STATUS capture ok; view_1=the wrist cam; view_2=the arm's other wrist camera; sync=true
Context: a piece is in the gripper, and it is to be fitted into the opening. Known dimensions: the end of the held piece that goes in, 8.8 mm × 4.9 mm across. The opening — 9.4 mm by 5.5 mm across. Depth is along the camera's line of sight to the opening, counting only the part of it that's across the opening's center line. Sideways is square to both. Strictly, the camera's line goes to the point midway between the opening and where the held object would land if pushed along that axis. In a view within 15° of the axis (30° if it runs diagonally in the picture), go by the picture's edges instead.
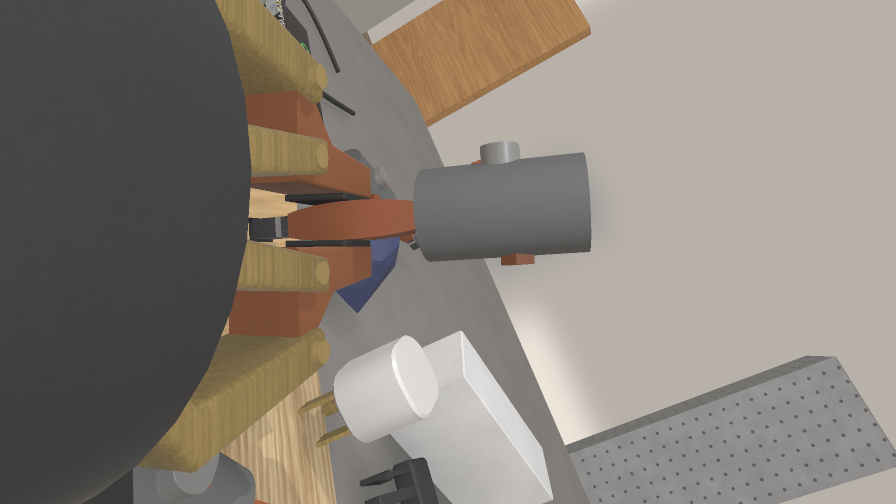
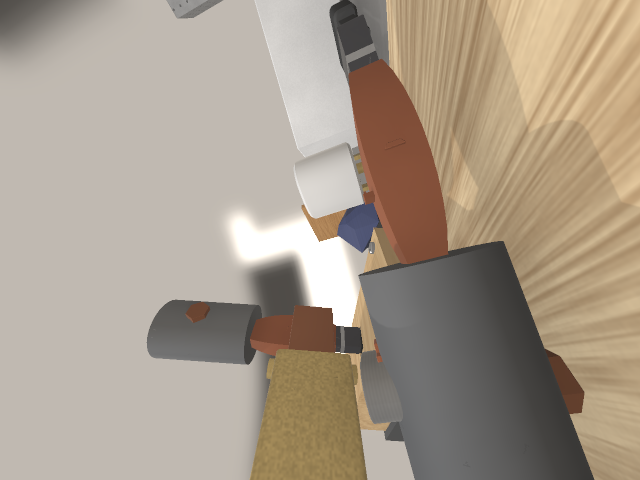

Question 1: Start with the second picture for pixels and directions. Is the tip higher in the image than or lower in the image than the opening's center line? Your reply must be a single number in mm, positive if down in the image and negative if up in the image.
-0.1

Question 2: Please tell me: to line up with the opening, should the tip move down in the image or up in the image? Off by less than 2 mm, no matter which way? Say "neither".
neither

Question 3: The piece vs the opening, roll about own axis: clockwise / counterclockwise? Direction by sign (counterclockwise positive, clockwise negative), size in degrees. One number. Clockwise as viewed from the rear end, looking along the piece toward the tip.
-0.5

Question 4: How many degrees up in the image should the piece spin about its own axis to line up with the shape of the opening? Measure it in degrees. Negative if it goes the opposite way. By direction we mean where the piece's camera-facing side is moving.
0.5

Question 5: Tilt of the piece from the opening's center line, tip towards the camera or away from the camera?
towards

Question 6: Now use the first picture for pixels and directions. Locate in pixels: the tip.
(262, 229)

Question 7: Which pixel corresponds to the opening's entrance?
(261, 230)

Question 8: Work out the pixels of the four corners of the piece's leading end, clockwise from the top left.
(252, 219), (271, 221), (272, 238), (253, 238)

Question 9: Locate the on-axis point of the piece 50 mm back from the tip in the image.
(452, 213)

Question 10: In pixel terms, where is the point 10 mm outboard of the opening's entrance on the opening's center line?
(296, 228)

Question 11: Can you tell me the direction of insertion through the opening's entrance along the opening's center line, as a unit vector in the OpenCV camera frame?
[-0.97, 0.03, 0.24]

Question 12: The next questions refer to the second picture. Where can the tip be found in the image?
(359, 340)

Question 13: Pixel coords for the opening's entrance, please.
(360, 340)

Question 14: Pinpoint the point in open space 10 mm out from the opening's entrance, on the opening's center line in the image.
(336, 338)

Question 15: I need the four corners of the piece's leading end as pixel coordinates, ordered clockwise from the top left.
(359, 327), (361, 346), (359, 353), (357, 334)

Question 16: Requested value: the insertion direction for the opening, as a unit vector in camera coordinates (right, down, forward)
[1.00, 0.07, 0.01]

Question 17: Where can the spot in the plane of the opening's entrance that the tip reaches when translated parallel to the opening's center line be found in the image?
(360, 340)

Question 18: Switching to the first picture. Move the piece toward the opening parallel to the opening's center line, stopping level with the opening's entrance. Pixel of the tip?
(261, 229)
